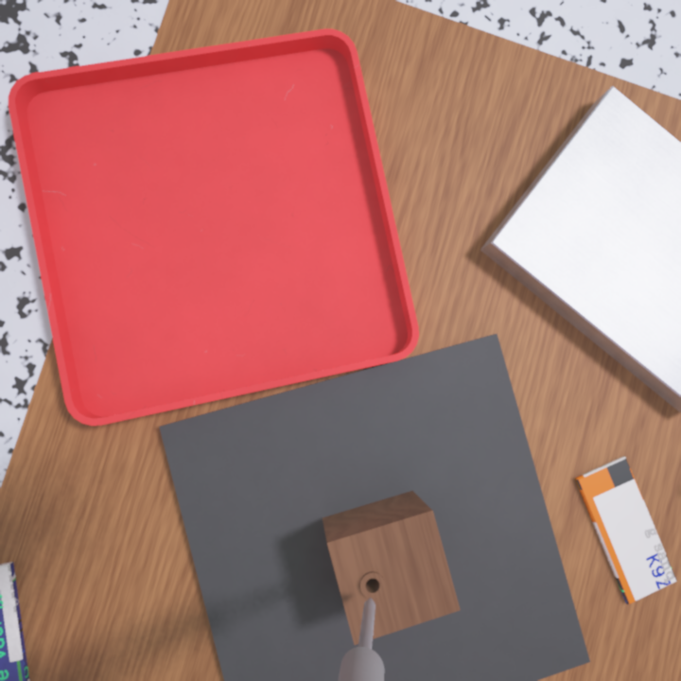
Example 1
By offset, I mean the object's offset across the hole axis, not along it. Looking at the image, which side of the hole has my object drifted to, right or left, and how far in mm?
Left, 2 mm

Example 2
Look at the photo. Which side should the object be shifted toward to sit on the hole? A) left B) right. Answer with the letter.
B

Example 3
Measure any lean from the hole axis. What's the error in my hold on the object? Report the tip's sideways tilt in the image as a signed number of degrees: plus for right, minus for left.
10.6°
